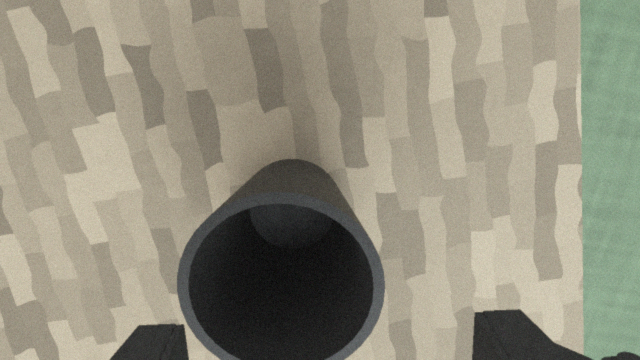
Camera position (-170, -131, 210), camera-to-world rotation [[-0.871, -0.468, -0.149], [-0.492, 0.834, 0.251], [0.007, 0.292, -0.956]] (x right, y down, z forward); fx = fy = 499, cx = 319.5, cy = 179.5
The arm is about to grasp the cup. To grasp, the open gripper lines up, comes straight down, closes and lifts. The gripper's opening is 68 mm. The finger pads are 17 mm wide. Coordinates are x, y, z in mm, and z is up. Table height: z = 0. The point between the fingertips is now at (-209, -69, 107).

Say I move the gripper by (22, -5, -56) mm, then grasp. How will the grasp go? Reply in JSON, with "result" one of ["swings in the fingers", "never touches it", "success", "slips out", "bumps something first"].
{"result": "success"}

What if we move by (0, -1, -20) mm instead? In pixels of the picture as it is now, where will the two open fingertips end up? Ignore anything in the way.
(207, 306) and (452, 296)

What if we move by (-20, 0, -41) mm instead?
(274, 299) and (484, 290)
